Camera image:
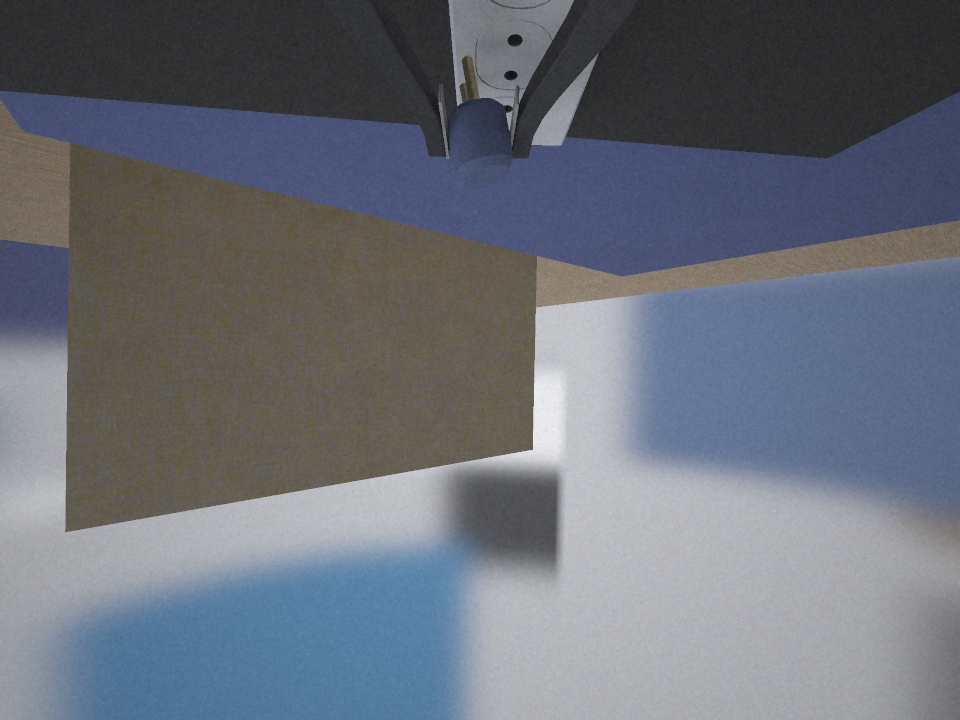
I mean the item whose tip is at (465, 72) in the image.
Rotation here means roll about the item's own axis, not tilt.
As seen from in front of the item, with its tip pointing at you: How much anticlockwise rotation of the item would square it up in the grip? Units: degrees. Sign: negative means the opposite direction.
-5
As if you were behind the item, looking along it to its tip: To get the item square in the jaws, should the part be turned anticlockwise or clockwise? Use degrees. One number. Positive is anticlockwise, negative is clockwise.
5
